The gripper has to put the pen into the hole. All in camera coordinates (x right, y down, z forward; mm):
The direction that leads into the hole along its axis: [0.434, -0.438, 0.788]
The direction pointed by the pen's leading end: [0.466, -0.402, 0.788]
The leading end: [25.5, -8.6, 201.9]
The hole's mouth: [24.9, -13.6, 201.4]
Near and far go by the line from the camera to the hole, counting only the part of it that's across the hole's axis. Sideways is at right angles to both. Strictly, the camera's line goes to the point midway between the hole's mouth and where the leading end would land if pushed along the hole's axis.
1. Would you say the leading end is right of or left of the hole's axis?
Right
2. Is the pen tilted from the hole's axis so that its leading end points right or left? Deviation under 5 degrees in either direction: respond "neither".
neither
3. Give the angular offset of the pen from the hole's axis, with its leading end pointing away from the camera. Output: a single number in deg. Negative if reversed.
0
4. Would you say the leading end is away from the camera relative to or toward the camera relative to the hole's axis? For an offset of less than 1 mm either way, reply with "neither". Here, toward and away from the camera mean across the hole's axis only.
Away
